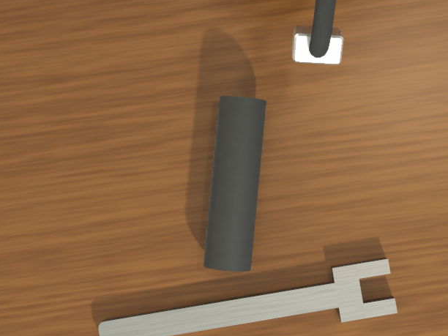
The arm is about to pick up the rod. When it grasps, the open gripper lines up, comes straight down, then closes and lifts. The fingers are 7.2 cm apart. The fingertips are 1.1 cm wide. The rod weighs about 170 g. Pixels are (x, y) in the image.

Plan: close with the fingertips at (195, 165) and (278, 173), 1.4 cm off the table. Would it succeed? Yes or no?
Yes
